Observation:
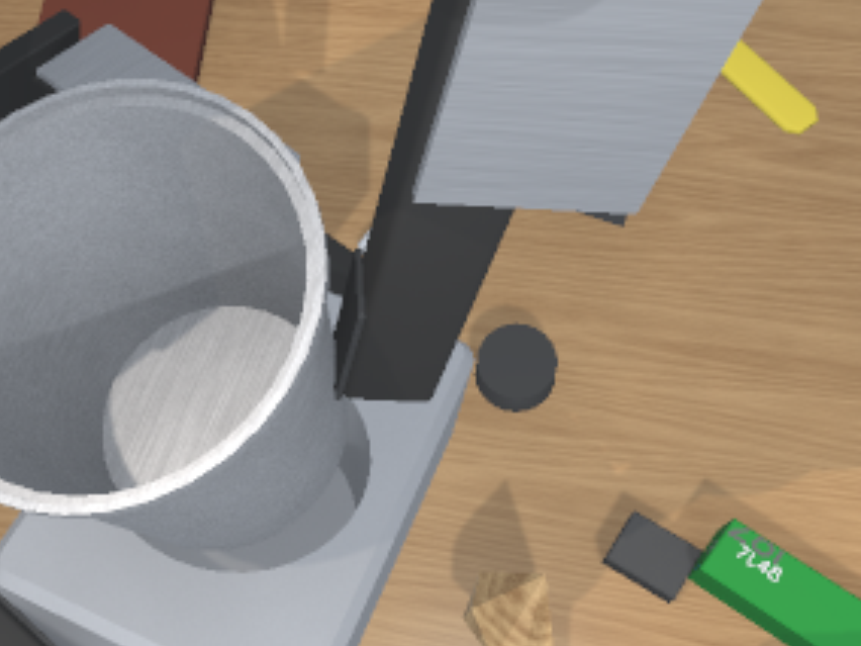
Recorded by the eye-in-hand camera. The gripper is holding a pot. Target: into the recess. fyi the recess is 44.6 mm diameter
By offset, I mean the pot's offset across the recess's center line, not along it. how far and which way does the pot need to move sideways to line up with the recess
2.7 mm right
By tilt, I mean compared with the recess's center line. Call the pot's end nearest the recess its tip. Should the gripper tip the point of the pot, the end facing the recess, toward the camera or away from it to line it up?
Toward the camera
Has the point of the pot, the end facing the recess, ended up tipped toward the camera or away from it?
Away from it
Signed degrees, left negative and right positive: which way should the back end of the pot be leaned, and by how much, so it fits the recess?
+15°
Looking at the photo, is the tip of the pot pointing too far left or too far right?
It's pointing too far right.
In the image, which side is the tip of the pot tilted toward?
Right
